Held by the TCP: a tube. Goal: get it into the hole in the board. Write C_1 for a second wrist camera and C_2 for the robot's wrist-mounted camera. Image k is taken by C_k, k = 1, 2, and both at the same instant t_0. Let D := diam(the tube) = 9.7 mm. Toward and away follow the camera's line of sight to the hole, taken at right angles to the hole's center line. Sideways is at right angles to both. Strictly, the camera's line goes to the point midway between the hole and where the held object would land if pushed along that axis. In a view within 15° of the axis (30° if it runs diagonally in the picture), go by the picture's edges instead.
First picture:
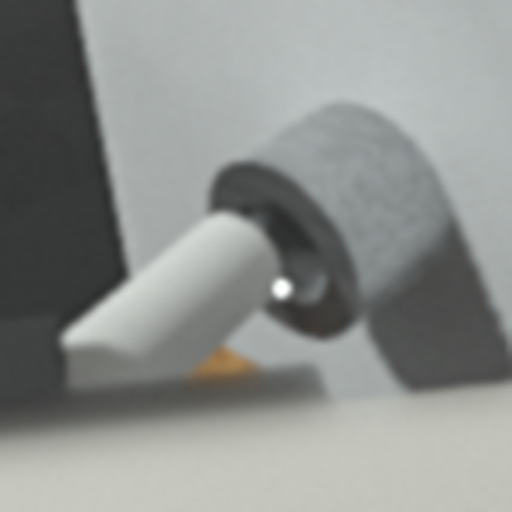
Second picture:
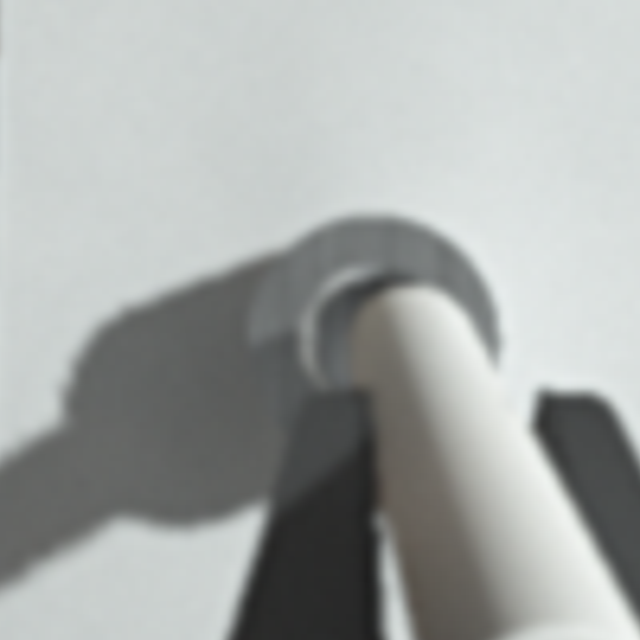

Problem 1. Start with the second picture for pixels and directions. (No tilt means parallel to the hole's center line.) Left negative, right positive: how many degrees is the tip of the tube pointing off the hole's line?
-4°
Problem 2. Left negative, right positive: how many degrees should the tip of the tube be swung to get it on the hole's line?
4°
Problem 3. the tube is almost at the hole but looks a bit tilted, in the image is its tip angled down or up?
its tip is angled up.
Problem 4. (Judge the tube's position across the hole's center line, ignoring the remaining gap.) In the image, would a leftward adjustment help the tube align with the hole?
Yes
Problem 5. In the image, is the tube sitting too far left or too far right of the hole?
Right
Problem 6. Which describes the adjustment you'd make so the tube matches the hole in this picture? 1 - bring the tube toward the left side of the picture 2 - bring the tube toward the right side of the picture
1
